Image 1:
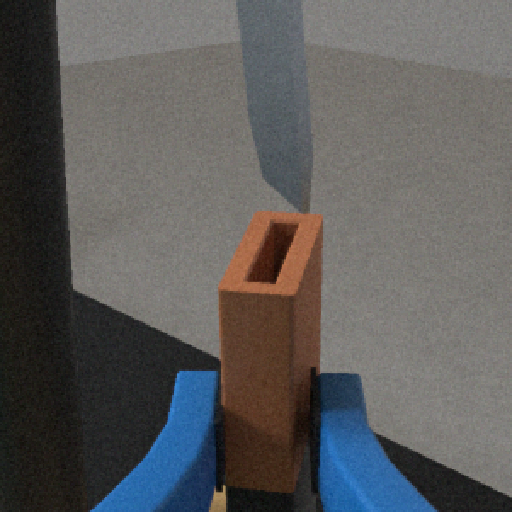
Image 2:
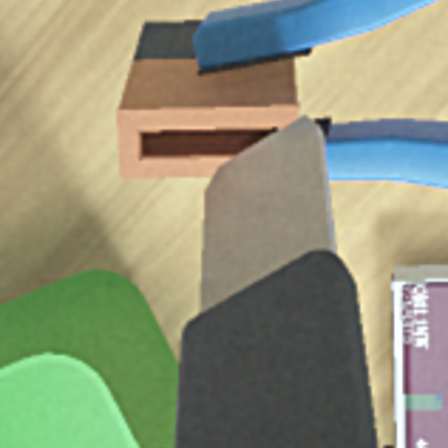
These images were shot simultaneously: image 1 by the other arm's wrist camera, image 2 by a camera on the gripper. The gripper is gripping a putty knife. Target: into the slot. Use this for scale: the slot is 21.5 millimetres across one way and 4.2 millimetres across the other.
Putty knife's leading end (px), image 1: (284, 195)
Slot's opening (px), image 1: (274, 249)
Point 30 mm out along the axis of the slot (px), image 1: (273, 43)
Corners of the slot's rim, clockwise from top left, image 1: (273, 220), (299, 221), (274, 282), (245, 280)
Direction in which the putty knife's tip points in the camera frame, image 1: [0.10, 0.84, 0.54]
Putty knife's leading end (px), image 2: (263, 143)
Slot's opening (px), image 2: (208, 142)
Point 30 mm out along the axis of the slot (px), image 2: (202, 200)
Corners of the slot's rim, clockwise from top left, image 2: (139, 131), (277, 128), (277, 154), (140, 157)
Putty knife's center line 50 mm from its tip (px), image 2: (267, 285)
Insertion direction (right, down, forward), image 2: [0.02, -0.45, 0.89]
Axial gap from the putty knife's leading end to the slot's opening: 1.2 cm
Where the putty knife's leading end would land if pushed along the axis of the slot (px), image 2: (262, 121)
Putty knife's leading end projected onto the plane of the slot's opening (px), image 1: (284, 276)

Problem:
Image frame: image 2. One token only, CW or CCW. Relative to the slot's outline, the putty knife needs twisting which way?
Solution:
CW

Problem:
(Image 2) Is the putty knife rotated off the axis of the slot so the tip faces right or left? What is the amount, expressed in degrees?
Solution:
Left, 1 degree

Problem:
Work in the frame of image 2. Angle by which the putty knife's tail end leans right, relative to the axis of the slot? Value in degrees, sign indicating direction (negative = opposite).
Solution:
1

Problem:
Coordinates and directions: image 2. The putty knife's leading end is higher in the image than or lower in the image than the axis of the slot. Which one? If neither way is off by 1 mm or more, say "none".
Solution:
Higher

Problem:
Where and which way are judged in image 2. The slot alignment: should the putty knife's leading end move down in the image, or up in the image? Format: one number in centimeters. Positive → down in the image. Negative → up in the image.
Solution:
0.3

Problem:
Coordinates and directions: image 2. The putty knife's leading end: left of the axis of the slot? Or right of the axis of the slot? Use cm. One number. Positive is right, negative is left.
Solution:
0.8

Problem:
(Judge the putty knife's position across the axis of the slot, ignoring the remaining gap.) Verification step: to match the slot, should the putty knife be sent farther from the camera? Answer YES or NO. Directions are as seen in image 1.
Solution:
YES

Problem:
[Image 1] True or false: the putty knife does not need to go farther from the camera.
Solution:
False
